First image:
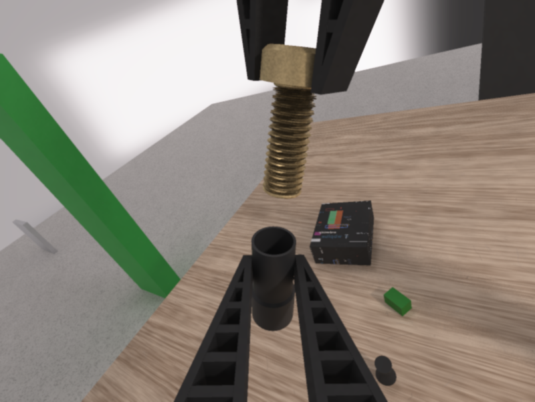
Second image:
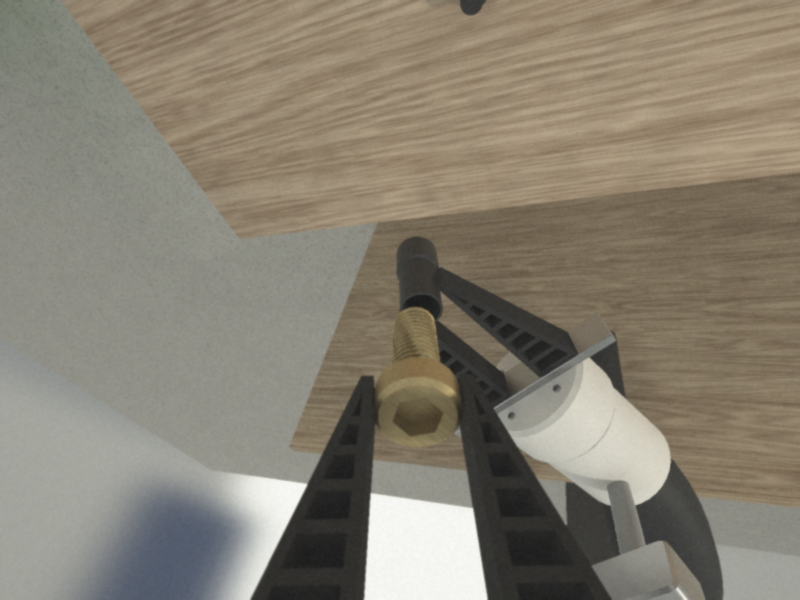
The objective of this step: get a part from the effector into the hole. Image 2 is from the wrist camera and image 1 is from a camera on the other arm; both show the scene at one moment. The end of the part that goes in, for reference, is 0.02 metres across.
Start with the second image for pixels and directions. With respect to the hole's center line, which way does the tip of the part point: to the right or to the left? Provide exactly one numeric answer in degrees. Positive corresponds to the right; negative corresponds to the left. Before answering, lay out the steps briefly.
Tip at (414, 324)
50 mm back along its center line: (416, 392)
If it were straight, that would be at (419, 407)
The difference has a component of 1.4 px to the left
At about 2.68 px/mm, that's 1.4 / 2.68 = 0.5 mm
Its tail end leans asin(0.5 / 50) = 1° that way, so its tip points to the right
So: 1
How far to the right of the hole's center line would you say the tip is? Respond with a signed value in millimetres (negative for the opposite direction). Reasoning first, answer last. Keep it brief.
Tip at (414, 324), hole at (421, 310)
Gap along the axis ≈ 24.2 mm
Pushed straight in, it lands at (413, 295)
Its miss has a component of 7.1 px to the left
Scale that way ≈ 1.89 px/mm
Offset = 7.1 / 1.89 = 3.8 mm
So: -3.8
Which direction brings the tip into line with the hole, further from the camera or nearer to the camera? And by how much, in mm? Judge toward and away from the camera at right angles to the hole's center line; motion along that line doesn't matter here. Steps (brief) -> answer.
The second image: tip at (414, 324), hole at (421, 310)
The first image: tip at (281, 190), hole at (273, 240)
Let g be the gap along the axis, d the offset away from the second image's camera, and s the offset to the right in the second image
s ≈ -3.8 mm
In the second image it looks 6.5 mm out along the axis: 0.61 g + 0.8 d + 0.01 s = 6.5
In the first image it looks 24.8 mm out along the axis: 0.74 g - 0.51 d - 0.43 s = 24.8
Solving: g = 24.2 mm, d = -10.3 mm
So: 10.3 mm further
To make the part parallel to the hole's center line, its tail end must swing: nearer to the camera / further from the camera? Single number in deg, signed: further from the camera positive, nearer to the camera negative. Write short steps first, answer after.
If it were straight, the part would be seen about 39° from end-on
It's seen about 30° from end-on
Its tail end leans 39 - 30 = 9° nearer to the camera, so its tip points further from the camera
So: 9
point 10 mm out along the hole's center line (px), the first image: (274, 225)
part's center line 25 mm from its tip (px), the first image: (288, 141)
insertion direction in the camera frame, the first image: [0.00, 0.84, 0.55]
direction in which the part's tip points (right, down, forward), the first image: [-0.10, 0.89, 0.43]
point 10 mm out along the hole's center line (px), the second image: (422, 321)
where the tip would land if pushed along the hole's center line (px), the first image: (280, 228)
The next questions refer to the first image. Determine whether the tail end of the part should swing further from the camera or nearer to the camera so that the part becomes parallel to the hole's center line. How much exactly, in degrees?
8 deg nearer
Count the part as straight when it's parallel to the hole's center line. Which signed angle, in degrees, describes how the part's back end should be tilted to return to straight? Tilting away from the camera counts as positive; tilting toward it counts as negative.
-8°
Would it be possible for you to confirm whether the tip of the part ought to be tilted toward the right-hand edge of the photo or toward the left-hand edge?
It ought to be tilted toward the right-hand edge.
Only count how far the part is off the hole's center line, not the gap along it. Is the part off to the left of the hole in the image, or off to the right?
It's off to the right.
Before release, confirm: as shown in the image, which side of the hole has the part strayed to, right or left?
Right
